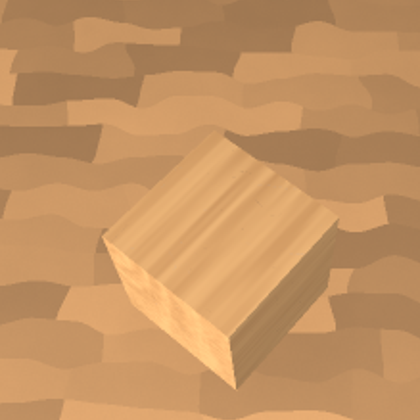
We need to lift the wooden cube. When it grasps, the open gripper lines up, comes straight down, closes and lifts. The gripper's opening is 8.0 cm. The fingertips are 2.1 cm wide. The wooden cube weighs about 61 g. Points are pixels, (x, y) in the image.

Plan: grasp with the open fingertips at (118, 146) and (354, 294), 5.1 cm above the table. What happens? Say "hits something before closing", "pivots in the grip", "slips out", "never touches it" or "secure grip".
never touches it
